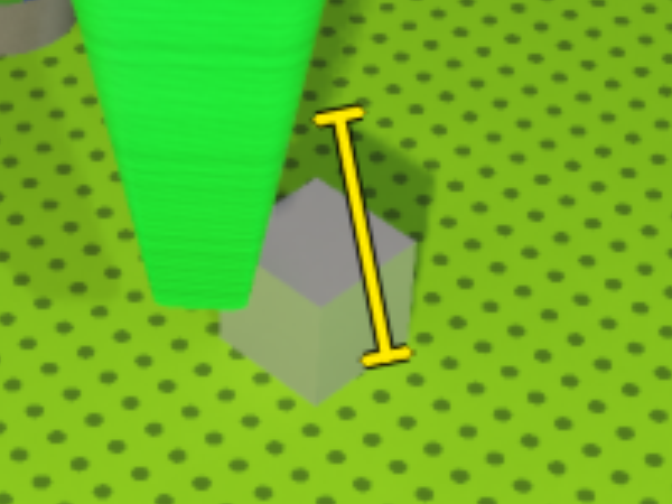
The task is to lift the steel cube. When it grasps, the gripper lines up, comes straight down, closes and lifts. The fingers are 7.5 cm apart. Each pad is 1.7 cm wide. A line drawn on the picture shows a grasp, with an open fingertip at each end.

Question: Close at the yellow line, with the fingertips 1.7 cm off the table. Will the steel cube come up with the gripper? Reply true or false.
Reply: false
